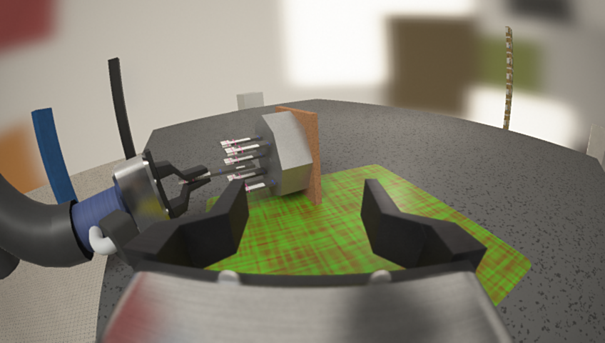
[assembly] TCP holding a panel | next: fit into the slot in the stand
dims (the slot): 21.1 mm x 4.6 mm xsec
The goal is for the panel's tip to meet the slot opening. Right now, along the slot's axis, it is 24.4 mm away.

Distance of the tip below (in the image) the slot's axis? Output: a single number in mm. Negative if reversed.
-3.4
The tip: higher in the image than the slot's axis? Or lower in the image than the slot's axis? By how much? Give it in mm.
higher, 3.4 mm
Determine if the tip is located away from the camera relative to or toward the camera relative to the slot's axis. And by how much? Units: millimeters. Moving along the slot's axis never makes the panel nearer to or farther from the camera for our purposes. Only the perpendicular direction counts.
Unclear from this view: somewhere between 15.0 mm toward and 3.0 mm away. I'd look again from closer, or from another side.
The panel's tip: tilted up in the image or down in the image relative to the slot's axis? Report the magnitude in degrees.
down, 2 degrees
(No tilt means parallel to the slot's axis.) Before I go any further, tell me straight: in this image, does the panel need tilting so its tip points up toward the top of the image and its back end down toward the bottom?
Yes
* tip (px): [253, 163]
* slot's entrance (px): [272, 162]
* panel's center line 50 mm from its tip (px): [211, 172]
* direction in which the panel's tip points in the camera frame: [0.89, -0.21, 0.40]
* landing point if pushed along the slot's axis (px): [272, 159]
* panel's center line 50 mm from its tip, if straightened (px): [211, 173]
